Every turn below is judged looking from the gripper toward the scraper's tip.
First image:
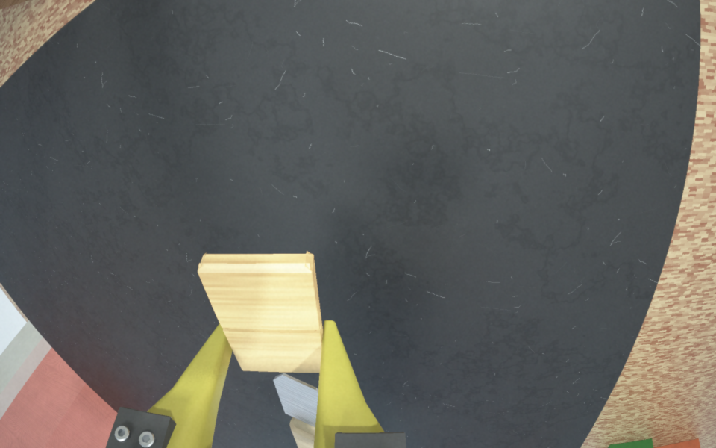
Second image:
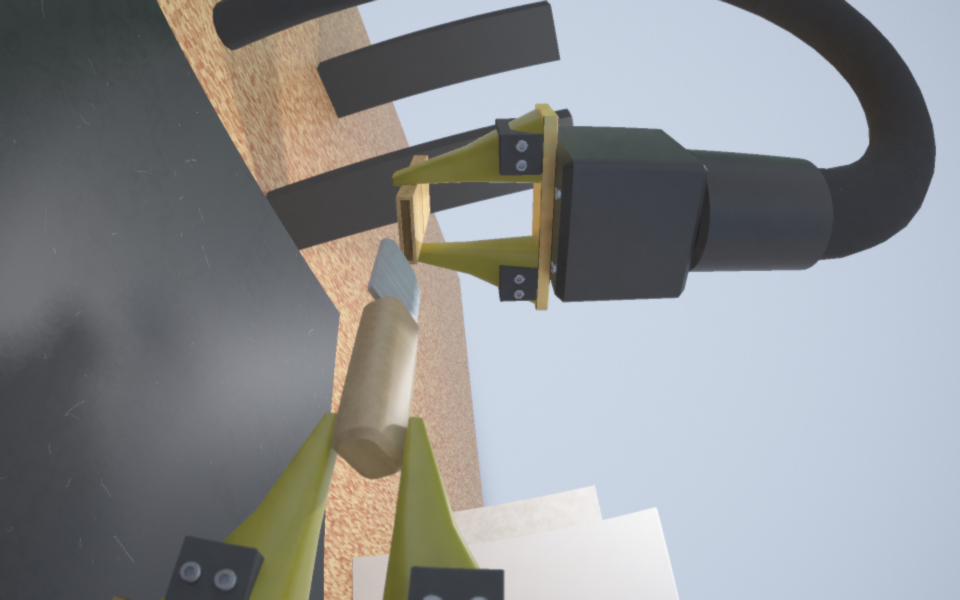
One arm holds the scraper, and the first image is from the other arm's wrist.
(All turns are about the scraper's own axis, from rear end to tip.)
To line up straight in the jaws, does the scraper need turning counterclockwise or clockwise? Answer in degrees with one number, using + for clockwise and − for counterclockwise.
26
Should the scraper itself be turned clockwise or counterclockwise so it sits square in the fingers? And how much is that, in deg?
Clockwise, 26 deg
